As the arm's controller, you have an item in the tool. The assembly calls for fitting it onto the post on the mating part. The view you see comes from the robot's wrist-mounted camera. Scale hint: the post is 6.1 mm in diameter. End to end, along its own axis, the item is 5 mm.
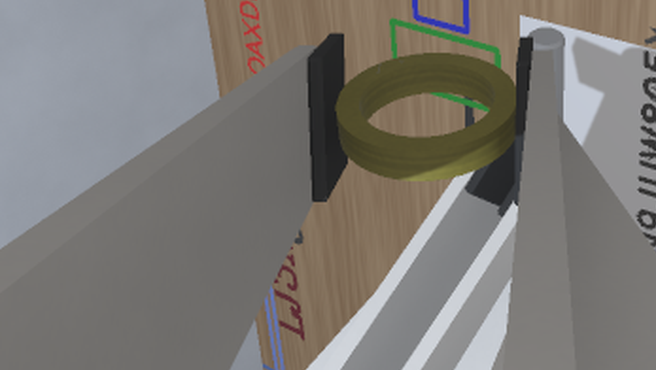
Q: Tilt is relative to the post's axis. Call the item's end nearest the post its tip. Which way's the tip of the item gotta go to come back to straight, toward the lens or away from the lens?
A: Away
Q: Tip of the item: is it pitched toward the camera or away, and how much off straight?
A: Toward, 6.0°
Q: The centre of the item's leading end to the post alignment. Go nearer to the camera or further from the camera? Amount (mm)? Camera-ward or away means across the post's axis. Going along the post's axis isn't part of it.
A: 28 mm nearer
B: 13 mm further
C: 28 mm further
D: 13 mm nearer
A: C
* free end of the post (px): x=546, y=35
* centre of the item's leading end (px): x=430, y=128
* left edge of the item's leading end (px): x=340, y=132
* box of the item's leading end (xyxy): [340, 81, 517, 182]
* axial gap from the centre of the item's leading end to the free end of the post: 5 mm
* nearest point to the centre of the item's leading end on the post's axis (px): x=546, y=10
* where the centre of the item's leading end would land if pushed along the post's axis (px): x=432, y=156
